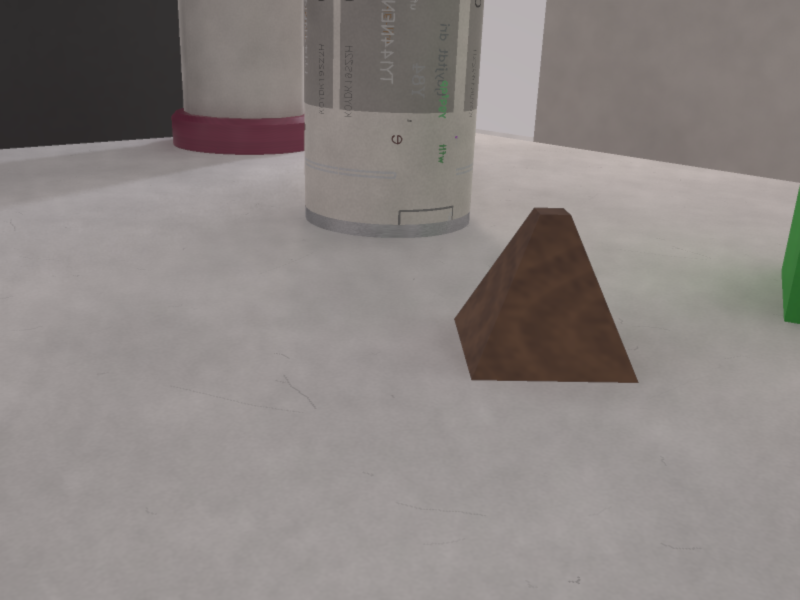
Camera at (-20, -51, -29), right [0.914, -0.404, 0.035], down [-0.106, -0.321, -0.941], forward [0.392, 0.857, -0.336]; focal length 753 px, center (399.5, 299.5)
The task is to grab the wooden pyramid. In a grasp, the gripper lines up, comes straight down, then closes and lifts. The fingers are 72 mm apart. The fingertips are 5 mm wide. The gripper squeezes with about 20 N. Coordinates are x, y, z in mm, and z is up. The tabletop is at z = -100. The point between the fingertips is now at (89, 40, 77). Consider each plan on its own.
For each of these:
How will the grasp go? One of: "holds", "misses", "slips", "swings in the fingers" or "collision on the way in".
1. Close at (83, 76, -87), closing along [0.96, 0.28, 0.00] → slips
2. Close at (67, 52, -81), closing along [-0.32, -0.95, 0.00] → collision on the way in
